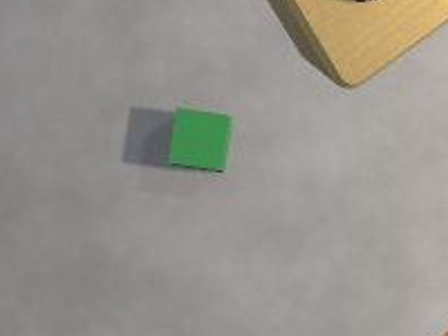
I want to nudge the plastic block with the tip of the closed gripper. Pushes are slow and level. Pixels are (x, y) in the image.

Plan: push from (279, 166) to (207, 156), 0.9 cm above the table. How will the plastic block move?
It slides, and turns clockwise by about 40° (seen from above).

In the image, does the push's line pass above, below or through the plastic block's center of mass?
Below it

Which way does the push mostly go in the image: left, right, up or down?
left
